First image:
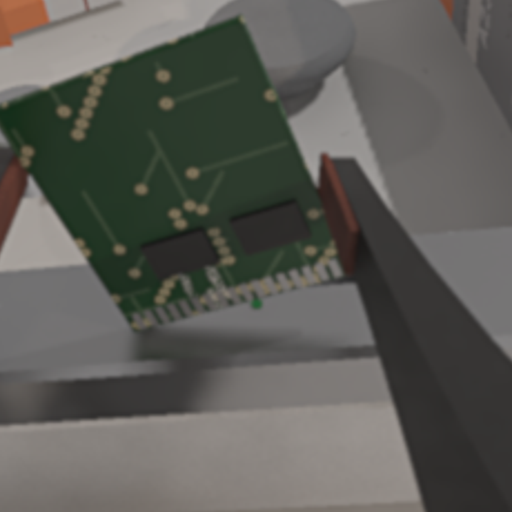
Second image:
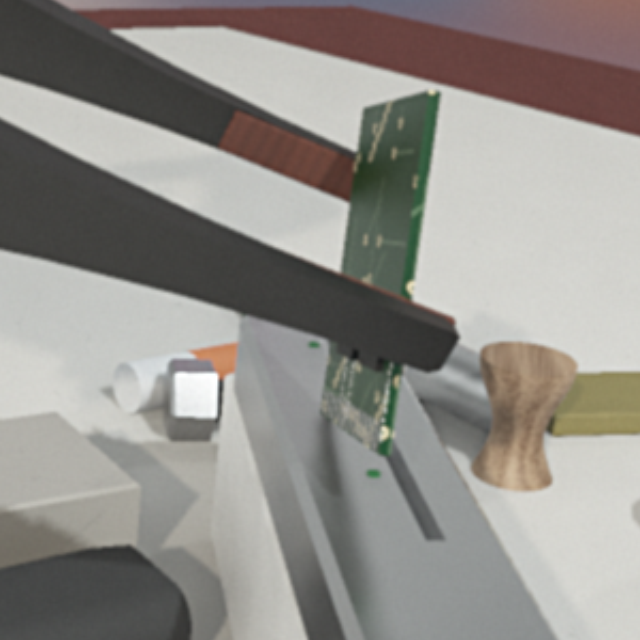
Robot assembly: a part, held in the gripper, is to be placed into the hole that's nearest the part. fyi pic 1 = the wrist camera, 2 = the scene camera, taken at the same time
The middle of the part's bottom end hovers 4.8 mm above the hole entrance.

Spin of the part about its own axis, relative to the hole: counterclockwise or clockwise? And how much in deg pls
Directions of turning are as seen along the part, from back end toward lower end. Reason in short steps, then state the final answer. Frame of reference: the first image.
Across its lower end, its midline runs from [135, 329] to [351, 271]
Matched to the hole, that would run from [135, 329] to [351, 271]
So it's rolled about 0°
So: 0 deg

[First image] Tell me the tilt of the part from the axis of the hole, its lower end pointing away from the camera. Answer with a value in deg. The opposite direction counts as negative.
-6

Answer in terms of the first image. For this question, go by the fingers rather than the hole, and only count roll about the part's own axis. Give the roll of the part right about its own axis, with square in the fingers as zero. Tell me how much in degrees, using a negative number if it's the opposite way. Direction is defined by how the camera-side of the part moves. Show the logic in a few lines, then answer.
Across its lower end, its midline runs from [135, 329] to [351, 271]
Square in the fingers, that would run from [134, 332] to [351, 268]
So it's rolled about 2° left
So: -2

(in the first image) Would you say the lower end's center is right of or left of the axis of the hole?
left

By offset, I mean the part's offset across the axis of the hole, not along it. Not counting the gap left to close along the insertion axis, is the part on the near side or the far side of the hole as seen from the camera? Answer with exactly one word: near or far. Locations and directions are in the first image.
near

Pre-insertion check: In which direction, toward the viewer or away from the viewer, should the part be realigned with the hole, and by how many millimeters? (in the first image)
Away from the viewer, 7.0 mm
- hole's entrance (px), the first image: [255, 285]
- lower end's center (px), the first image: [239, 301]
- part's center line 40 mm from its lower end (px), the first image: [128, 99]
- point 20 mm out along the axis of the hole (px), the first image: [243, 198]
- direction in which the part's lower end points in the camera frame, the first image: [0.41, 0.72, 0.56]
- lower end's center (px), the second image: [351, 434]
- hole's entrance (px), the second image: [403, 475]
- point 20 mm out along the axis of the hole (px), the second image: [421, 336]
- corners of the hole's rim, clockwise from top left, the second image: [366, 420], [384, 421], [446, 540], [425, 540]
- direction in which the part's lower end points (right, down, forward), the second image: [-0.14, 0.99, 0.01]
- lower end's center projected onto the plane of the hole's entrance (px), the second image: [348, 466]
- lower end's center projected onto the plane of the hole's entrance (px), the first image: [242, 320]
